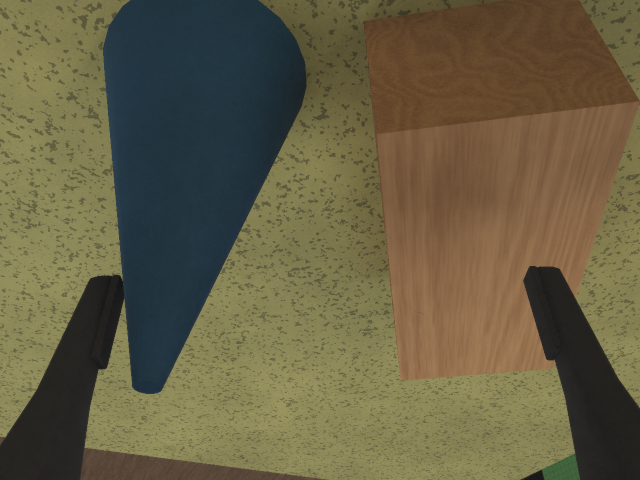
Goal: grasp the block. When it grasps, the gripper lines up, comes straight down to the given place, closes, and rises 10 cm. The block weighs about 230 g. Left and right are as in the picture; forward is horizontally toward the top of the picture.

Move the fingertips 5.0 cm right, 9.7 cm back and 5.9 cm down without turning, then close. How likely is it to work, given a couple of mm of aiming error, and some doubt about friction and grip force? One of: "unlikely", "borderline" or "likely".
borderline

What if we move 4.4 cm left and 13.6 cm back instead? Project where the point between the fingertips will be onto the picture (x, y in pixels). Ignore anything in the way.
(218, 470)
